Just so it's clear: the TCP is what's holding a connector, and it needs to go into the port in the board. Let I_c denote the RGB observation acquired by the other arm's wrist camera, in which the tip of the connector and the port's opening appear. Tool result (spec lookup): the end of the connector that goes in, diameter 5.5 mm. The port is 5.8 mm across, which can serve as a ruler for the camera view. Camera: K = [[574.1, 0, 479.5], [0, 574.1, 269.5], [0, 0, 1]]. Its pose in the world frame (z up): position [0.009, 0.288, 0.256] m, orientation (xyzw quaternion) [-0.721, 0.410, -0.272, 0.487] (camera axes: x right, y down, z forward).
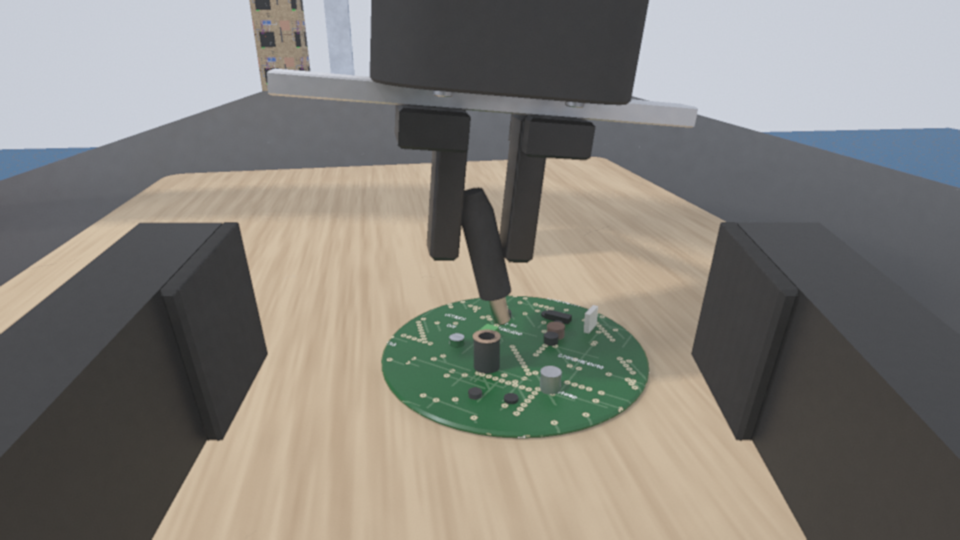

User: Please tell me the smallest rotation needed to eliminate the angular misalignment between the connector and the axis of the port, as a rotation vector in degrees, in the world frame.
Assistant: [9, 8, 0]
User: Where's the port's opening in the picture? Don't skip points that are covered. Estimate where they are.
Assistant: [486, 336]
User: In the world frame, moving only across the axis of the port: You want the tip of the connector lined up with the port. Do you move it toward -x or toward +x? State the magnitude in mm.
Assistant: -x, 1 mm
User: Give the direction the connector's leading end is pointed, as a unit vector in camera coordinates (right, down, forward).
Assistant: [0.22, 0.89, 0.40]
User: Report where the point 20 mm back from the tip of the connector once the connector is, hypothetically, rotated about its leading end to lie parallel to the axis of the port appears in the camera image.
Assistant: [502, 265]
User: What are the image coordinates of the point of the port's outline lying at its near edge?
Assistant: [486, 340]
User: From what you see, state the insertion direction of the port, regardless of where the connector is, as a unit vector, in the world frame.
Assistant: [0.00, 0.00, -1.00]
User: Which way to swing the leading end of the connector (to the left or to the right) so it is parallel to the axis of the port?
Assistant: Left
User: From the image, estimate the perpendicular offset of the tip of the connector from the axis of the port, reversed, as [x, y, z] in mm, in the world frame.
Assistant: [-0.8, 5.5, 0.0]
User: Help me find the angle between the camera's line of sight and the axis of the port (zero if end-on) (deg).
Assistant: 61 degrees
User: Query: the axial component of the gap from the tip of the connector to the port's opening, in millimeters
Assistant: 6 mm
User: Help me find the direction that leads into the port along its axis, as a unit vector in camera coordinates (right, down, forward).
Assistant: [0.01, 0.93, 0.38]
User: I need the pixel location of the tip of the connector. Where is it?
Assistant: [502, 322]
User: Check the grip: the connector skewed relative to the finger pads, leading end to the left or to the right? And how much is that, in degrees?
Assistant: Right, 18 degrees
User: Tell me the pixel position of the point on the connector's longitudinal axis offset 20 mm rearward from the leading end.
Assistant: [489, 268]
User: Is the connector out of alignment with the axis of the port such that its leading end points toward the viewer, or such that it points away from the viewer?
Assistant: Away
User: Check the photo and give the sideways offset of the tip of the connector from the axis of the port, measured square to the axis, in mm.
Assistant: 6 mm
